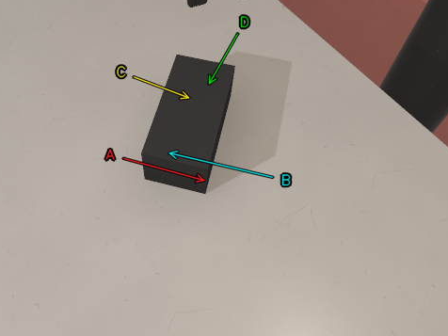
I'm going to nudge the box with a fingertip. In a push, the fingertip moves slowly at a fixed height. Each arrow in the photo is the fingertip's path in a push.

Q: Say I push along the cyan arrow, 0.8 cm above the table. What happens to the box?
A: It slides, and turns clockwise by about 40° (seen from above).
